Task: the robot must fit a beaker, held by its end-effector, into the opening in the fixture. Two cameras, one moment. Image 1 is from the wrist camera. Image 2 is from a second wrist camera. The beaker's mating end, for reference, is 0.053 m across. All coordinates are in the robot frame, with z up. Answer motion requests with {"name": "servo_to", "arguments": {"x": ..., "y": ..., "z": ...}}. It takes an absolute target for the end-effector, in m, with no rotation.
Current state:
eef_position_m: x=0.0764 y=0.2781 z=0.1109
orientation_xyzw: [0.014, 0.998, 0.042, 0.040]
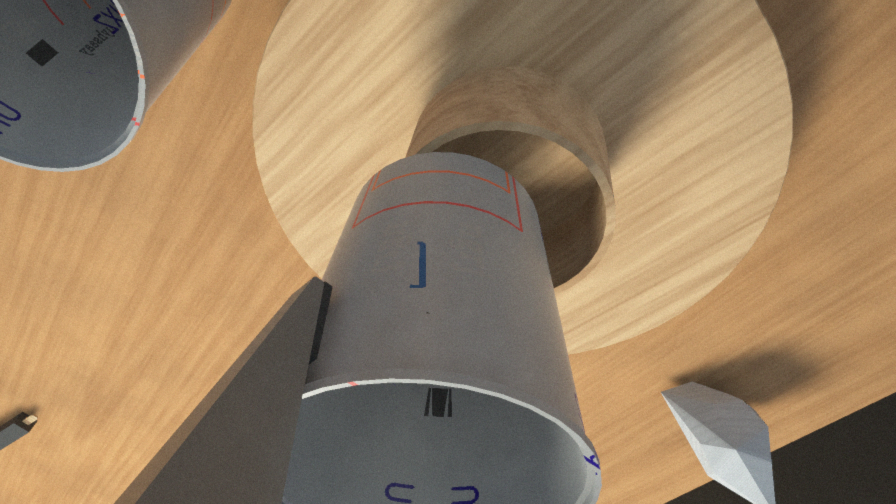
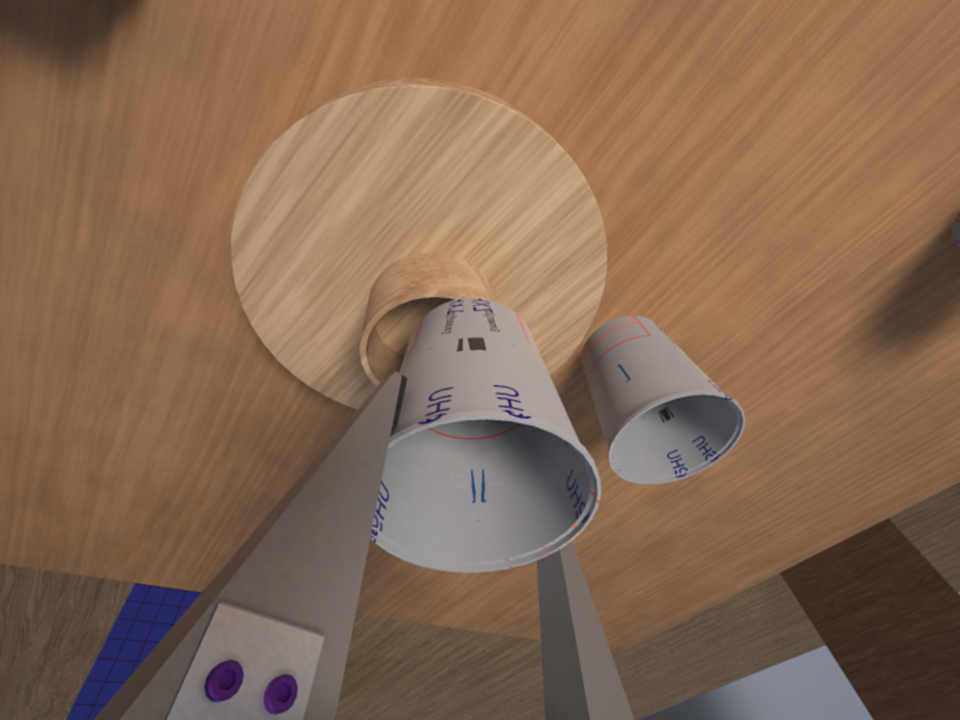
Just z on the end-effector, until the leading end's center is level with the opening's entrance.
{"name": "servo_to", "arguments": {"x": 0.0764, "y": 0.2781, "z": 0.1077}}
